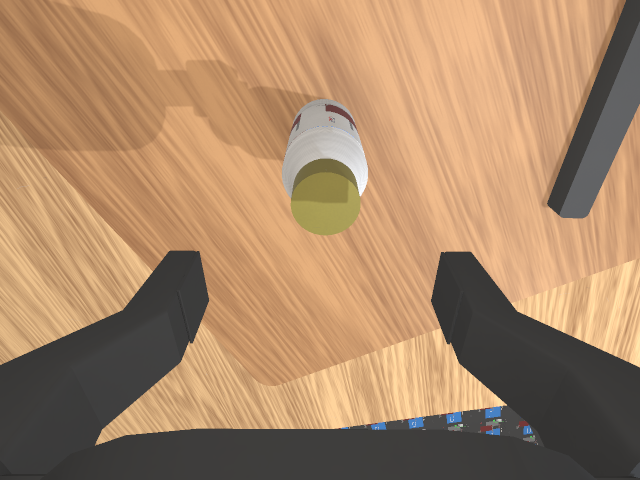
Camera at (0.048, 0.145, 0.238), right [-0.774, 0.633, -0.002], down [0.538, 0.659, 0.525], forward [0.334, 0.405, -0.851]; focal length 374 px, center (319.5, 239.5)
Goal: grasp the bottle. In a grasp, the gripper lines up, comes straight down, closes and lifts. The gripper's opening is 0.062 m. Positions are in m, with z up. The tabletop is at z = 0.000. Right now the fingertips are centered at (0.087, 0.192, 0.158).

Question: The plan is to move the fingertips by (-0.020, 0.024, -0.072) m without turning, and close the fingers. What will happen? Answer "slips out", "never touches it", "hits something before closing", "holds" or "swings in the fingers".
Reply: hits something before closing

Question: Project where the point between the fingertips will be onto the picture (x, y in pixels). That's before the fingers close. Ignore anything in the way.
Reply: (389, 189)

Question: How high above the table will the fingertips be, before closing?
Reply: 0.086 m

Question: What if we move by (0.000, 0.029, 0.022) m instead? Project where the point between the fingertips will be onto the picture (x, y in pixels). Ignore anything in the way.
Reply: (392, 400)

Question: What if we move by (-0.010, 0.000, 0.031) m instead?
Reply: (360, 351)
